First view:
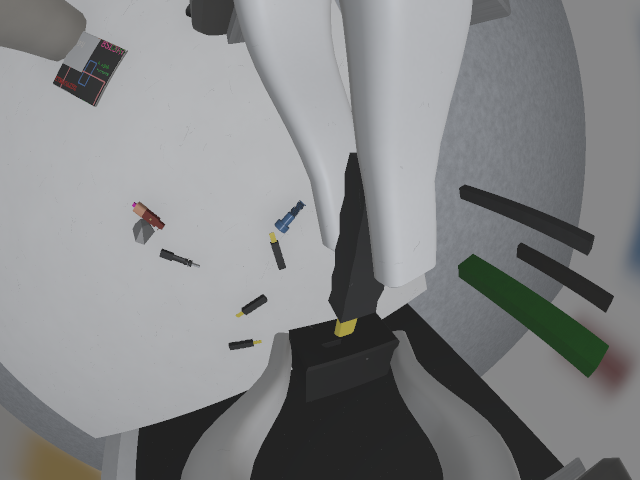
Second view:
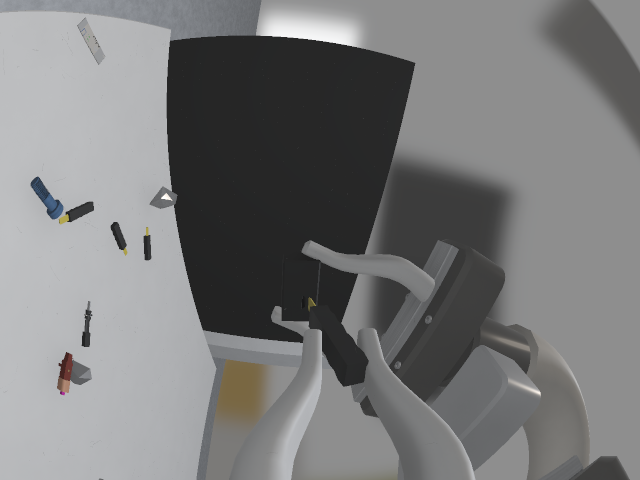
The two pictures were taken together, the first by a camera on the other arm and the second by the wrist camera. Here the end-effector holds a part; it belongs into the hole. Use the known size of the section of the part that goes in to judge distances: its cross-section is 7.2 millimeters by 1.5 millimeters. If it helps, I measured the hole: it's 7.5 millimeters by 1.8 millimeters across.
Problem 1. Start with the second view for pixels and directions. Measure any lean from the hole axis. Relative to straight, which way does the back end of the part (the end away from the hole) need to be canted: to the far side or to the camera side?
Camera side
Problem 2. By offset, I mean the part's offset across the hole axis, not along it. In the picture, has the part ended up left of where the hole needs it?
No
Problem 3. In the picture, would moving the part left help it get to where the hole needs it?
Yes
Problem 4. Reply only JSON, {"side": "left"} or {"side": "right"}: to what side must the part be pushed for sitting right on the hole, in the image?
{"side": "left"}
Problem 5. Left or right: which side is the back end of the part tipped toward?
Right
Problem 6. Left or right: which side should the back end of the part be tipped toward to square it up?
Left
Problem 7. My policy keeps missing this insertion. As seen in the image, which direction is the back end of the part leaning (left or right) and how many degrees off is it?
Right, 8.8 degrees
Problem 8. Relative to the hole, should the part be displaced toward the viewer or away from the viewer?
Away from the viewer
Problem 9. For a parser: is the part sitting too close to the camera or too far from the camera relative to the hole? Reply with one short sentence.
It is too close to the camera.
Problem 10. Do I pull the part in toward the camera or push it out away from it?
Push it out away from the camera, 2.0 mm.
